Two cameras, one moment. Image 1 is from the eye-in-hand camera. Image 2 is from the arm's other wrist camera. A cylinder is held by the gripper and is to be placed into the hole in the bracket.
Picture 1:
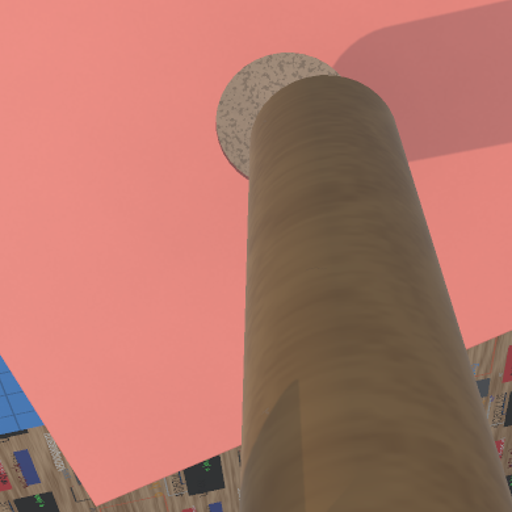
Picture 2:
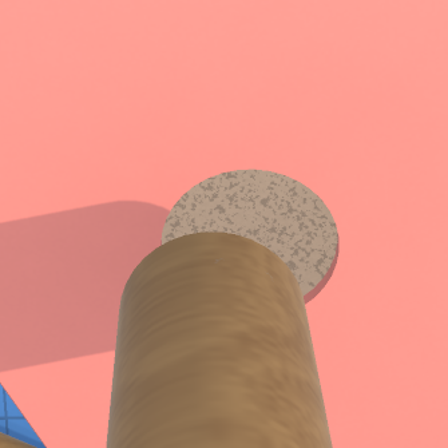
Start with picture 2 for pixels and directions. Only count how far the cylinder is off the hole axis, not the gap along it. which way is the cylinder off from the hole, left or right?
left
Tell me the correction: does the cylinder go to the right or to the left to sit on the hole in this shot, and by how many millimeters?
To the right, 6 millimeters
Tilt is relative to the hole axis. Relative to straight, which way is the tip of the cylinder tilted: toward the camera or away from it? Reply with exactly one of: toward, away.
away
